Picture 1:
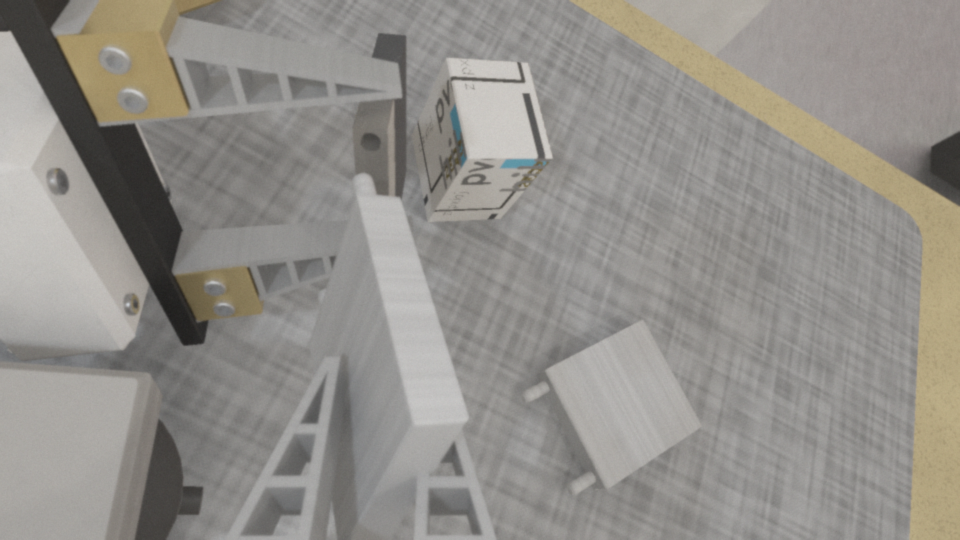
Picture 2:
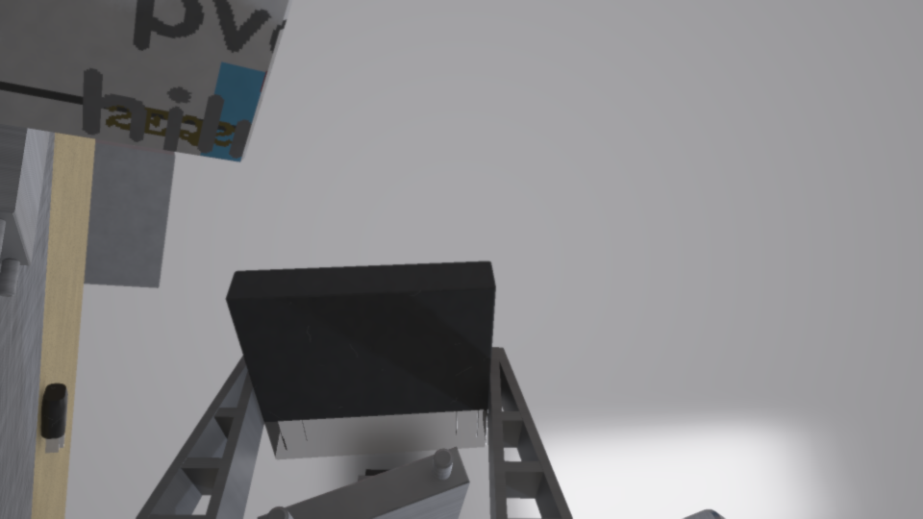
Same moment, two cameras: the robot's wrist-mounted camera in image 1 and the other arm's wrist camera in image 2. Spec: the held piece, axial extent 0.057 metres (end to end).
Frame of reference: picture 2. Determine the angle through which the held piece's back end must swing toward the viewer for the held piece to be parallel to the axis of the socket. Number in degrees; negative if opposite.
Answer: 17

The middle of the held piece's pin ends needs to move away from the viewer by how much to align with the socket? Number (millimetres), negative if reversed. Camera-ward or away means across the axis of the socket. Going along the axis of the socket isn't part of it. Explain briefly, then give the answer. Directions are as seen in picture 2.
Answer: Picture 2: tip at (363, 486), socket at (382, 438)
Picture 1: tip at (342, 240), socket at (373, 206)
Let g be the gap along the axis, d the offset away from picture 2's camera, and s the offset to the right in picture 2
s ≈ -4.8 mm
In picture 2 it looks 8.4 mm out along the axis: 0.58 g - 0.81 d - 0.03 s = 8.4
In picture 1 it looks -4.9 mm across the axis (right is positive): 1.0 d - 0.03 s = -4.9
Solving: g = 7.2 mm, d = -5.0 mm
Answer: 5.0

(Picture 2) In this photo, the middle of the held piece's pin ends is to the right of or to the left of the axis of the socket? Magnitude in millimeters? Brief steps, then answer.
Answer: Tip at (363, 486), socket at (382, 438)
Gap along the axis ≈ 7.0 mm
Pushed straight in, it lands at (360, 465)
Its miss has a component of 25.8 px to the left
Scale that way ≈ 5.35 px/mm
Offset = 25.8 / 5.35 = 4.8 mm
Answer: 4.8 mm left

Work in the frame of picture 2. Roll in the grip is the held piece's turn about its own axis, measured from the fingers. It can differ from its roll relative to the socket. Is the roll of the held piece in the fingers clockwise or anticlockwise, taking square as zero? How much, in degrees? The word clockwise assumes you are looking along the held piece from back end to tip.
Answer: 20 degrees clockwise

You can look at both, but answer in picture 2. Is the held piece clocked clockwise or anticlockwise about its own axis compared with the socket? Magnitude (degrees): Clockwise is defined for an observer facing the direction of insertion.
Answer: 17 degrees clockwise

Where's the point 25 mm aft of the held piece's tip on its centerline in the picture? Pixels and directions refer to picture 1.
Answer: (362, 333)

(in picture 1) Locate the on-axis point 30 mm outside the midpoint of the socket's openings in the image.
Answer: (352, 312)

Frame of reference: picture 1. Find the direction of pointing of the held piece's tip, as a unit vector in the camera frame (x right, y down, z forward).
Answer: [-0.28, -0.73, 0.63]

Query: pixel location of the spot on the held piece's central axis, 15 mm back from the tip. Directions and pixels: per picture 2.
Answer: (367, 504)

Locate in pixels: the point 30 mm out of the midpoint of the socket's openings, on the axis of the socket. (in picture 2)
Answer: (391, 517)

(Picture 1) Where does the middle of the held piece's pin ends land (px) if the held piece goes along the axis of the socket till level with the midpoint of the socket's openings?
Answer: (347, 219)
